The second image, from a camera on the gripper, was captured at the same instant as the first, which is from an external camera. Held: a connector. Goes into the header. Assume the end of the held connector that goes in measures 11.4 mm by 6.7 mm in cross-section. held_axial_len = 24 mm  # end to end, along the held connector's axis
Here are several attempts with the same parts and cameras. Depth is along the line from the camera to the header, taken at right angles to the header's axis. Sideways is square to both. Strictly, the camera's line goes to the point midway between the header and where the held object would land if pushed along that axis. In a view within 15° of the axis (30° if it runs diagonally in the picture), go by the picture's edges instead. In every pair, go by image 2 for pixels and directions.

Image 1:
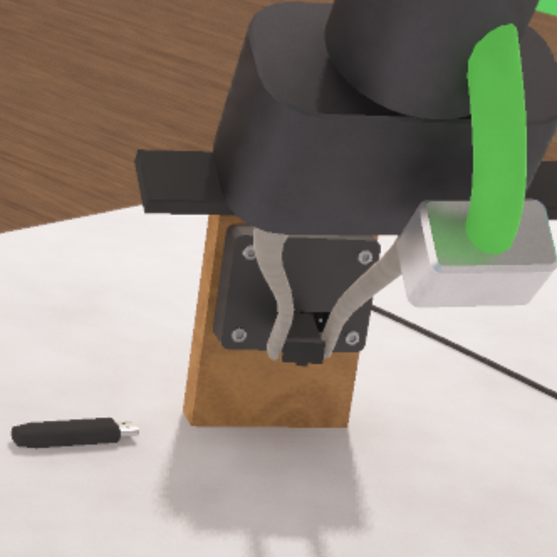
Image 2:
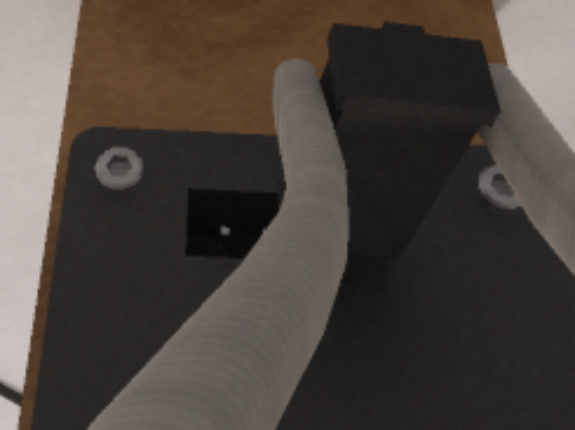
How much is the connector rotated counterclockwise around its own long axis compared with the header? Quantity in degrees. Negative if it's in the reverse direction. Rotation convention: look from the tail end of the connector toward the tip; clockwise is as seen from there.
2
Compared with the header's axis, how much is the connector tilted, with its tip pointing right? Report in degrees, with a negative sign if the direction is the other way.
-8
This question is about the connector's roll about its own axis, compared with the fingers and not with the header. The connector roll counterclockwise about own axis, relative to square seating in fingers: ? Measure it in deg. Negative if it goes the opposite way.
0

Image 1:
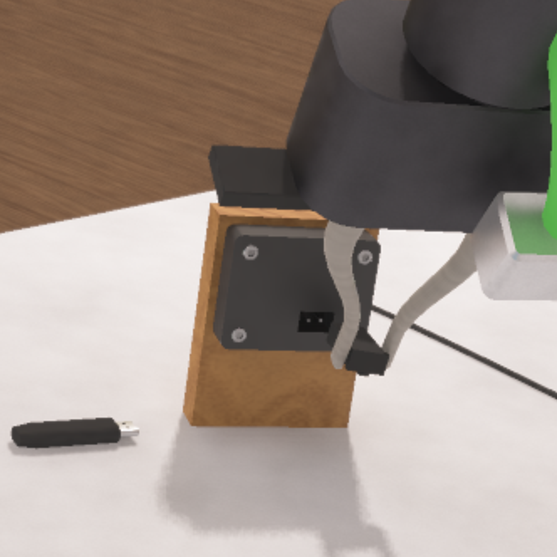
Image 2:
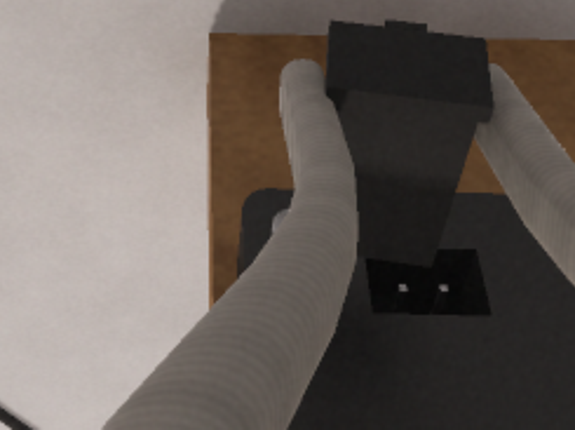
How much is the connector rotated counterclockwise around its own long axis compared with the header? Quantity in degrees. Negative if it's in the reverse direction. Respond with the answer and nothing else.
-8
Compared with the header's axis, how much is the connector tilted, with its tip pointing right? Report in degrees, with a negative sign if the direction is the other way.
0
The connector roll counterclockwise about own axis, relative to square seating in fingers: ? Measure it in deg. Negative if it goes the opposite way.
-8

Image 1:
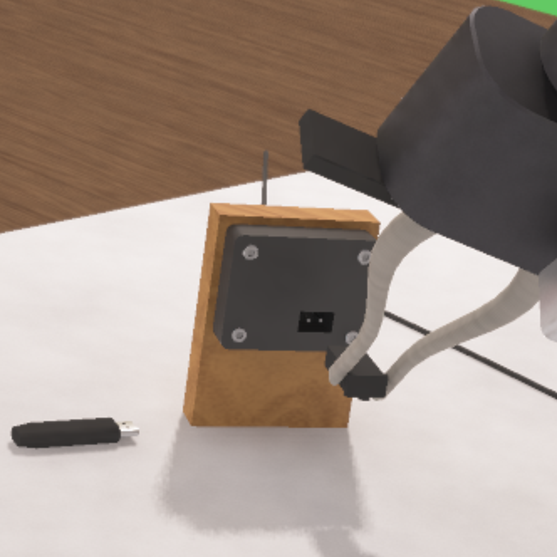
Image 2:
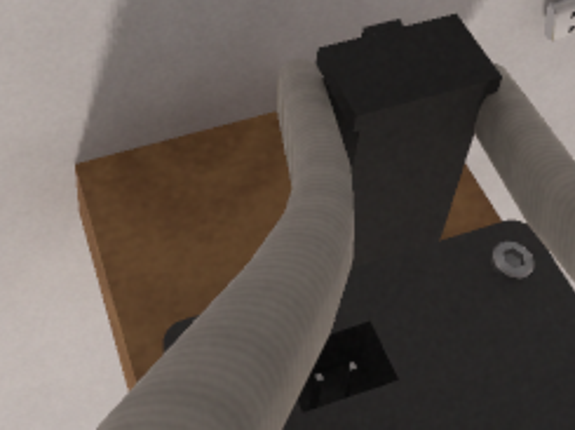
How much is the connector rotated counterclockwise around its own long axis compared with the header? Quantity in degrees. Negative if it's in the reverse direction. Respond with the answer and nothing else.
0
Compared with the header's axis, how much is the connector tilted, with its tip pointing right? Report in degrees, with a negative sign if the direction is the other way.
0
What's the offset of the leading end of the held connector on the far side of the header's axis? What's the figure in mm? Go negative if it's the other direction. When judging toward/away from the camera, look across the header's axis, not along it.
0.0
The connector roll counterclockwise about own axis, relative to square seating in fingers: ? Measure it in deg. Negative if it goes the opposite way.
19

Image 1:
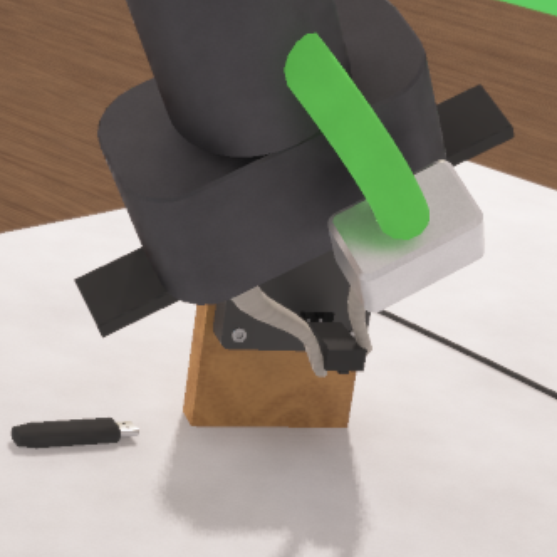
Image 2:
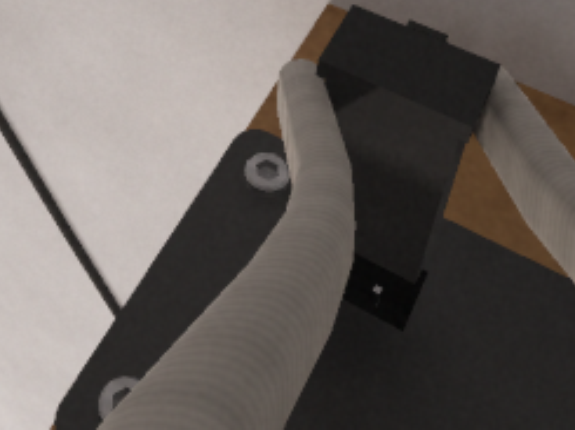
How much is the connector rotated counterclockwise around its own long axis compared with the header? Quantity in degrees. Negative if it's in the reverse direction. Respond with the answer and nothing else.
0
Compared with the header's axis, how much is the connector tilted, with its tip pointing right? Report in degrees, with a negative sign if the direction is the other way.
0
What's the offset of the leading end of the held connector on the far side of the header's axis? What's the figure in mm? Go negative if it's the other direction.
0.1
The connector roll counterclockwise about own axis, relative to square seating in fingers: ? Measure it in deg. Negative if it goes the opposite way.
-30
